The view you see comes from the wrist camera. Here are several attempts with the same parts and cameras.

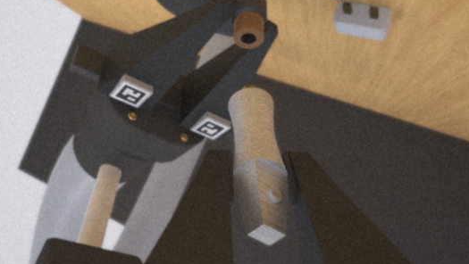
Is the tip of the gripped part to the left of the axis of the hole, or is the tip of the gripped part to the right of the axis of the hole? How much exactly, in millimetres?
0.6 mm right

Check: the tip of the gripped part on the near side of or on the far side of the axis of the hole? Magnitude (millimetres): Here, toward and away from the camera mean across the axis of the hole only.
1.4 mm to the near side

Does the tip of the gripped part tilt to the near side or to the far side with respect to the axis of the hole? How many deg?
18° to the far side

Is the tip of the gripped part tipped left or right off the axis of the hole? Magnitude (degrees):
5° left

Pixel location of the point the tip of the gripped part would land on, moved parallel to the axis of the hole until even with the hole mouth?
[249, 36]

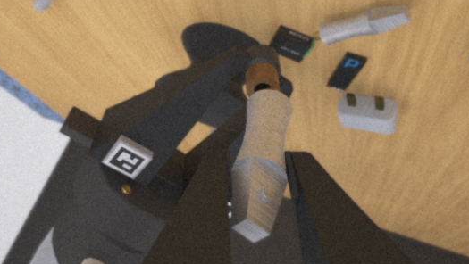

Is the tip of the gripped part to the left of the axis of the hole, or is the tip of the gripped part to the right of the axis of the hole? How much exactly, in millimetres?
3.2 mm right

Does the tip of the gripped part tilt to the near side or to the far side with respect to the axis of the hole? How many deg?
2° to the far side

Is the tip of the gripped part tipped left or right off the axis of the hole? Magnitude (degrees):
9° right

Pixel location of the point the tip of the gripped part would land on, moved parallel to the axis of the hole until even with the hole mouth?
[270, 90]

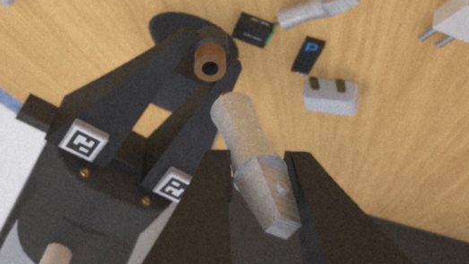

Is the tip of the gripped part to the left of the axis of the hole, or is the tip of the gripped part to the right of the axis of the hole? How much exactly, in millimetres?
6.5 mm right

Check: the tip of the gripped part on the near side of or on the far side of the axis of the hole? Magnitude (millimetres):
6.6 mm to the far side

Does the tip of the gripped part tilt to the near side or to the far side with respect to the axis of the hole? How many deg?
5° to the far side

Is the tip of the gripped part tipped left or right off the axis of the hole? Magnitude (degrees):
12° left

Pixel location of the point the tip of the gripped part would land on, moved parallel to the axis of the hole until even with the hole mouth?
[226, 81]

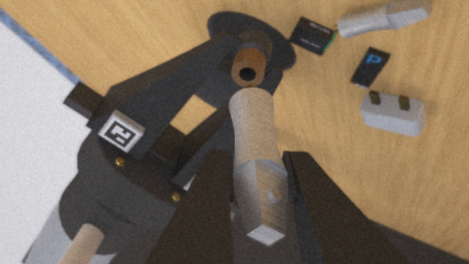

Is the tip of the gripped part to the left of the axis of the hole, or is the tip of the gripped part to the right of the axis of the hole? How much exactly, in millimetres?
2.3 mm right

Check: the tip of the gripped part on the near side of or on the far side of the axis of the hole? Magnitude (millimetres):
2.3 mm to the far side

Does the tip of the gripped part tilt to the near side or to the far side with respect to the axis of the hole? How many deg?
2° to the far side

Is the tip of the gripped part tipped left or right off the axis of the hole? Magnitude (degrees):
10° left

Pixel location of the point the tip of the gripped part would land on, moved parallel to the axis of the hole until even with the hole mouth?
[252, 79]

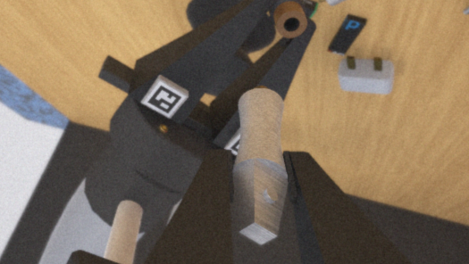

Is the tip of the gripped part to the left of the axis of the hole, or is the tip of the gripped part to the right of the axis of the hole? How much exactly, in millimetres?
18.6 mm left

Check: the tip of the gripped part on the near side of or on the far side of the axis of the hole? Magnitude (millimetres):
7.3 mm to the far side

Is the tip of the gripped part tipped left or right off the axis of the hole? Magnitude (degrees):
6° right

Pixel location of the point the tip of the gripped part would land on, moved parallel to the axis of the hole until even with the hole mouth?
[254, 49]

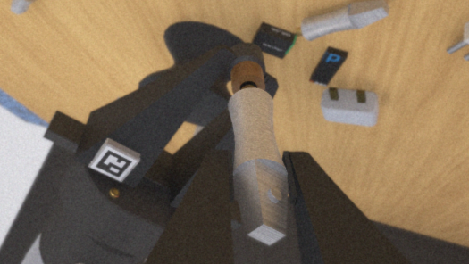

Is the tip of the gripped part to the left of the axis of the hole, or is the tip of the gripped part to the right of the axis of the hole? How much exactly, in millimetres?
0.0 mm

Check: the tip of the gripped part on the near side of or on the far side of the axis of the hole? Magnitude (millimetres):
0.0 mm

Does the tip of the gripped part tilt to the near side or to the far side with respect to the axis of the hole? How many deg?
0°

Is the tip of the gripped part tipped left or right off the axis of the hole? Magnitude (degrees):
0°

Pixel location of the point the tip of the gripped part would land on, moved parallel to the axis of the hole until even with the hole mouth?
[248, 88]

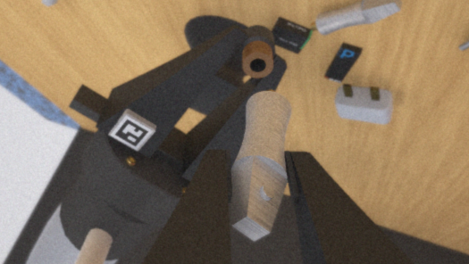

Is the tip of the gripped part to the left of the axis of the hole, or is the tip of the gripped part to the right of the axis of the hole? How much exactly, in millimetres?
4.2 mm right

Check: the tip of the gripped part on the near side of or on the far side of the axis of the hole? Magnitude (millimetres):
2.9 mm to the far side

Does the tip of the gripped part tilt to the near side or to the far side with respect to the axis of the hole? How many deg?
3° to the far side

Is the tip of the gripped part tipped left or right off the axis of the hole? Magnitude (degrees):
8° right

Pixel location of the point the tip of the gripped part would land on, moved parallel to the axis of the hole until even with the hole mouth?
[268, 70]
